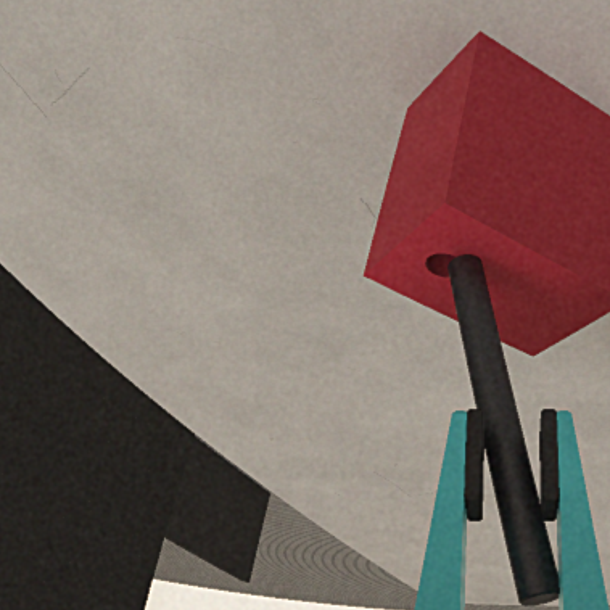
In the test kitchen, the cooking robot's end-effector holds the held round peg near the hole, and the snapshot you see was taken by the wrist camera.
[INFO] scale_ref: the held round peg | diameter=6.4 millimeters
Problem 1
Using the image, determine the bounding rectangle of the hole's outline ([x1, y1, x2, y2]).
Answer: [425, 253, 465, 277]

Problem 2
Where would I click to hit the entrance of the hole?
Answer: x=445, y=265

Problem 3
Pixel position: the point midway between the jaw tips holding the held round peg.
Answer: x=511, y=423

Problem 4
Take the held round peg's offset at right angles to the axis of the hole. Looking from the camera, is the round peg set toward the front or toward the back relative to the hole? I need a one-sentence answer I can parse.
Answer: It is set toward the front.

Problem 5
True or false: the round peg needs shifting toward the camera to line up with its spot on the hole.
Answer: False

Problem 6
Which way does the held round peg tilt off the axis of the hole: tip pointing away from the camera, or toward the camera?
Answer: away

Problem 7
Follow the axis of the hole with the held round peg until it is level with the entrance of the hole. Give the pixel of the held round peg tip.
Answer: x=465, y=260

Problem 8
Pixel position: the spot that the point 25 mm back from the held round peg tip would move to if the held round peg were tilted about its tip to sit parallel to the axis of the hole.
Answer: x=445, y=385

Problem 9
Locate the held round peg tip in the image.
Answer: x=464, y=264

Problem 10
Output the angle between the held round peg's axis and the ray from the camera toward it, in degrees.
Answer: 52

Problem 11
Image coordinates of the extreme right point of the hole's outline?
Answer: x=465, y=269
